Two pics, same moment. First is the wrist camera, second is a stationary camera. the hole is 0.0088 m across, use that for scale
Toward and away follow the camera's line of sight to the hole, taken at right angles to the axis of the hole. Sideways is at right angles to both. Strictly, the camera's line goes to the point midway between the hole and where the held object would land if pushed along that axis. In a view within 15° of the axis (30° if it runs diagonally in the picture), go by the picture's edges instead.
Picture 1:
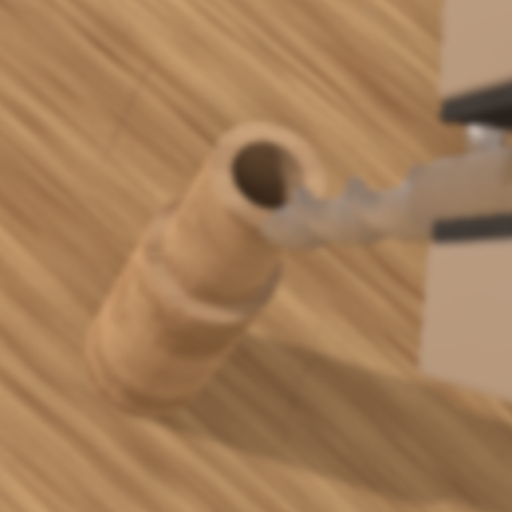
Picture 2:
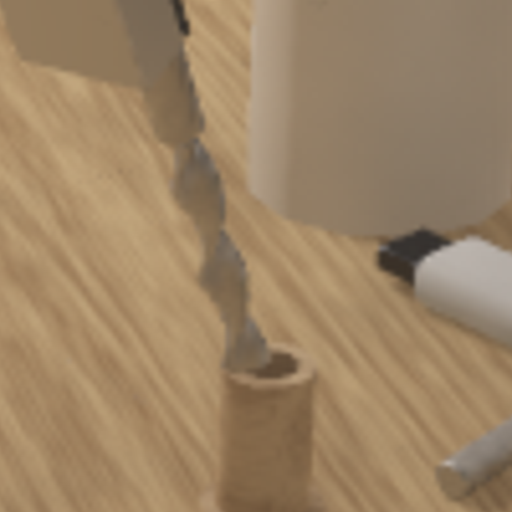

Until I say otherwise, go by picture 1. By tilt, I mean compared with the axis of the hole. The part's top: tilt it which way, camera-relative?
Away from the camera.
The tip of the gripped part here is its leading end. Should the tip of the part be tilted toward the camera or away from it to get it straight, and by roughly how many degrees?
Toward the camera, 21°
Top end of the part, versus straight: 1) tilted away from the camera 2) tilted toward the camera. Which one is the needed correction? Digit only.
1
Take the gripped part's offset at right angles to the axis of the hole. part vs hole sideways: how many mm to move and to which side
5 mm, left
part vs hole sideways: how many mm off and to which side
5 mm, right
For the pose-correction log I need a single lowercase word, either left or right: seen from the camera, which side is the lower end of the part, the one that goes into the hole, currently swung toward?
left
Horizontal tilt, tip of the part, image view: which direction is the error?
Left
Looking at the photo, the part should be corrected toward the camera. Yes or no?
No
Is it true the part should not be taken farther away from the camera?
No
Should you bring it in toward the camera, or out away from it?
Out away from it
